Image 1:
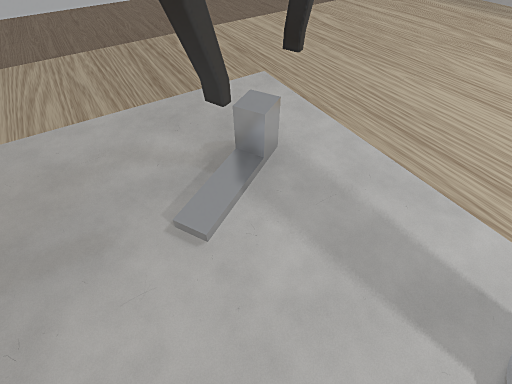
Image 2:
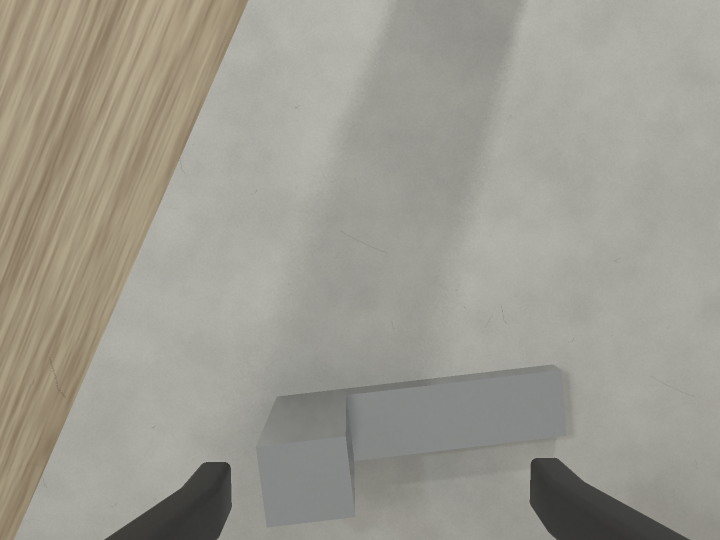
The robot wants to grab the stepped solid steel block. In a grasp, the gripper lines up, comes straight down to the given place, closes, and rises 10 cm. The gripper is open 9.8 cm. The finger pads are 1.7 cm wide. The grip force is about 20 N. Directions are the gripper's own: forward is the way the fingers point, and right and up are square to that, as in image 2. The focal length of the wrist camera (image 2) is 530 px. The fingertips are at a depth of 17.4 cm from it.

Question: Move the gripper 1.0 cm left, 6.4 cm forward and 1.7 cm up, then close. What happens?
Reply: The fingers miss it, and close on air.

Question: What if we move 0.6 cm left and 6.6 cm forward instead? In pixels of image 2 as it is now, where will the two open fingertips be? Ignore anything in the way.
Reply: [249, 414] and [467, 412]

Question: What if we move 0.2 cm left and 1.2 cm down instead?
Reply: [225, 523] and [522, 519]
